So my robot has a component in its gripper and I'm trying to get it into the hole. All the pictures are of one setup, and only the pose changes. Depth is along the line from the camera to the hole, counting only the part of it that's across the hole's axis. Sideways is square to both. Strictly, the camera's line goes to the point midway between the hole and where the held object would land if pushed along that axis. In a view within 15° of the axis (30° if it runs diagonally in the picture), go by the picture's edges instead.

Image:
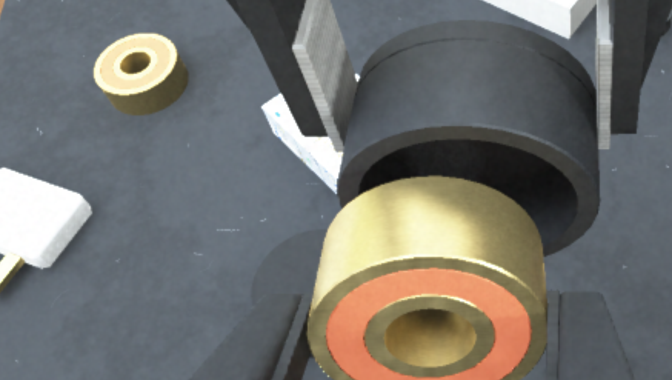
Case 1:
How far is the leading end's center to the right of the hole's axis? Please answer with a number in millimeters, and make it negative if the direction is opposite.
-5.2

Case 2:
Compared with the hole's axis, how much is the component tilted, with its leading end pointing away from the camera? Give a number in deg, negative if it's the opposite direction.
15
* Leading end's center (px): [434, 257]

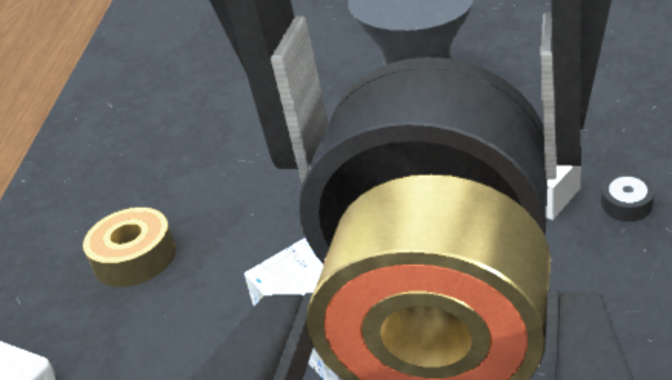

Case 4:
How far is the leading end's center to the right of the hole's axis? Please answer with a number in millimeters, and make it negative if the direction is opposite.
4.9

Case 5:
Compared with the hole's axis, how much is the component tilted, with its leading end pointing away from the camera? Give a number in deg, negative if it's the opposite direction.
-2
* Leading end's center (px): [442, 259]

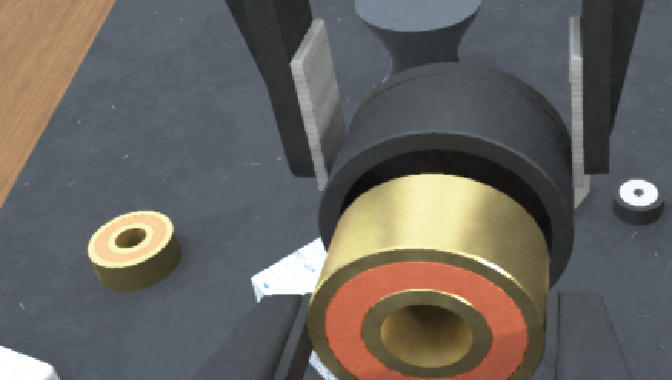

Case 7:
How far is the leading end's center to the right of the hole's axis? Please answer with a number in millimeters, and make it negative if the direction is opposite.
0.0

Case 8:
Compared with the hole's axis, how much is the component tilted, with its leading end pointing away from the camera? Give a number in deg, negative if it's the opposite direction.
0
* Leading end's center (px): [441, 260]

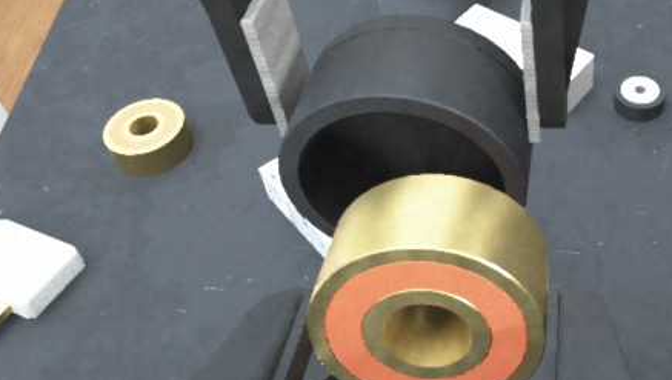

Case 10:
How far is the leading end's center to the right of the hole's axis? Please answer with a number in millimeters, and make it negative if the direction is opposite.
9.8

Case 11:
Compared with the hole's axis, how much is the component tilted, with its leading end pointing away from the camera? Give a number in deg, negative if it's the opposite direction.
10
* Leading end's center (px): [441, 260]

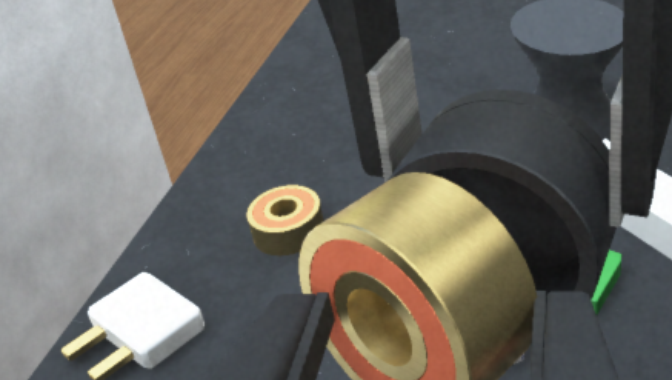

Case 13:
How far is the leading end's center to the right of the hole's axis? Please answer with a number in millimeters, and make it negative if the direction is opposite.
-3.6
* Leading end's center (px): [450, 270]
